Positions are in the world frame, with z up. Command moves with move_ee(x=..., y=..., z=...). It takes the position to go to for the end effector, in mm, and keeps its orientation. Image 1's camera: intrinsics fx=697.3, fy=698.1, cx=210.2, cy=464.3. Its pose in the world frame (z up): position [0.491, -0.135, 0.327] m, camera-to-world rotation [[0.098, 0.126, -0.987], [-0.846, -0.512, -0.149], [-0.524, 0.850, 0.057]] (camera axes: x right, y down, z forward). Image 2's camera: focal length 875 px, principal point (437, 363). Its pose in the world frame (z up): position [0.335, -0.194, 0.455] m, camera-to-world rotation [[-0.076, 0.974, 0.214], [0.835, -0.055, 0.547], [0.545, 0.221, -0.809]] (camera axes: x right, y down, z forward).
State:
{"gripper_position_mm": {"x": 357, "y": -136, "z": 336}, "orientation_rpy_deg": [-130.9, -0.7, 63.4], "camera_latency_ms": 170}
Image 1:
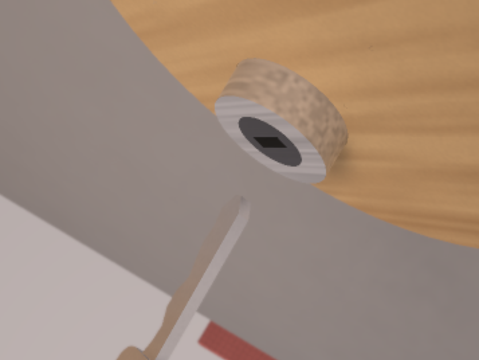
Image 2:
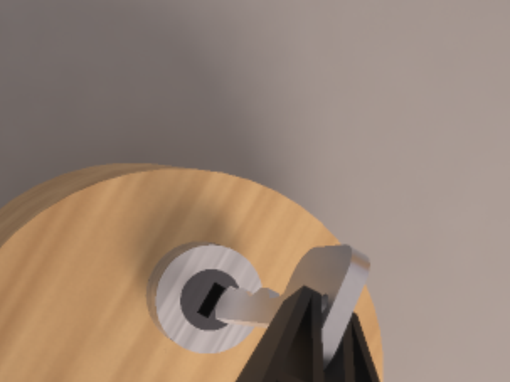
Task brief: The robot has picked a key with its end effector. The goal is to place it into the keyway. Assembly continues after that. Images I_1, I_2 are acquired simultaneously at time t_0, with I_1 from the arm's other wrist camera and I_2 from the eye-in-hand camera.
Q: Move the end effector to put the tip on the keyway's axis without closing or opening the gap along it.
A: move_ee(x=358, y=-135, z=336)
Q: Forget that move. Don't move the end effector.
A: move_ee(x=357, y=-136, z=336)
